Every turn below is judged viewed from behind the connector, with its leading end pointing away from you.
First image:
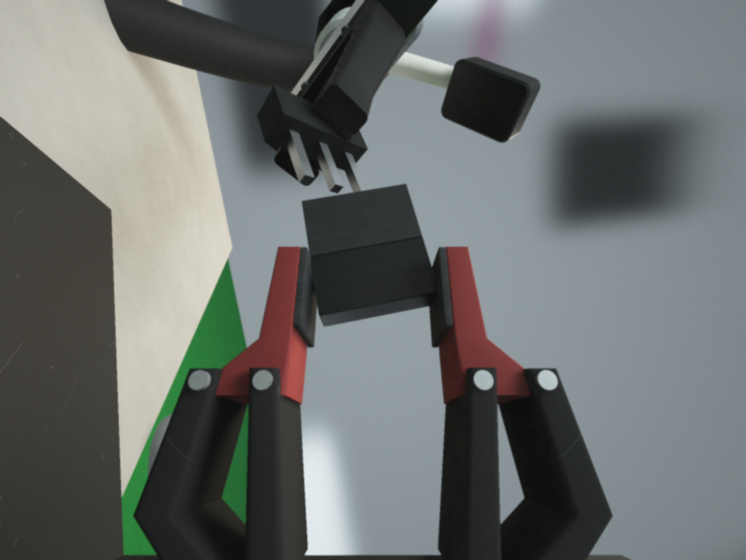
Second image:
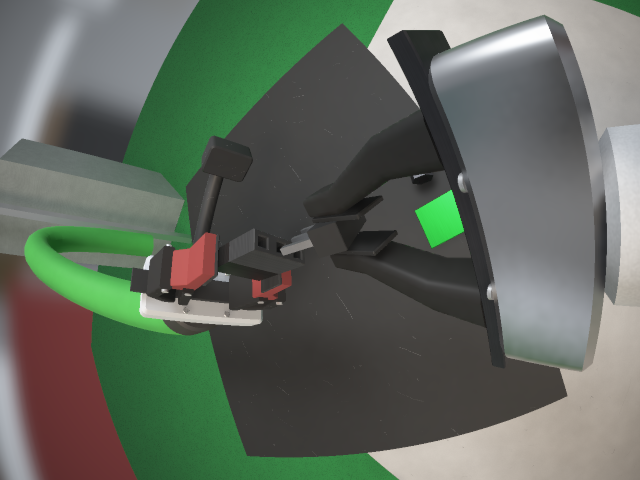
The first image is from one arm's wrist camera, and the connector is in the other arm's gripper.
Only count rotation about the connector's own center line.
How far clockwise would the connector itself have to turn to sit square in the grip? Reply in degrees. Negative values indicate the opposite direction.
-5

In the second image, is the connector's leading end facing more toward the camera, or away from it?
away
